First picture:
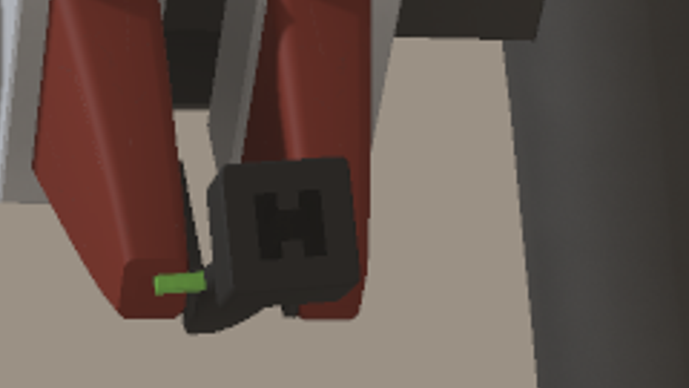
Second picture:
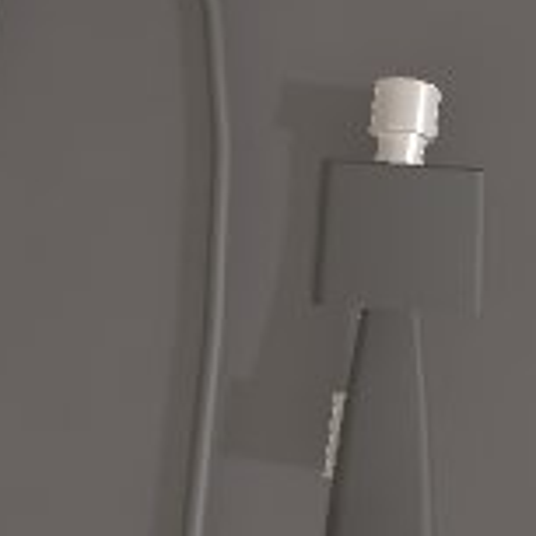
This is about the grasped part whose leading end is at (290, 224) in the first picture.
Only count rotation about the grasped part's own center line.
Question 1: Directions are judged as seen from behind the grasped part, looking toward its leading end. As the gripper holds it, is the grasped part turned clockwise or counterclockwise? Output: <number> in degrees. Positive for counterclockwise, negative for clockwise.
-5

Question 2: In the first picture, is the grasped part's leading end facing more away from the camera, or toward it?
toward
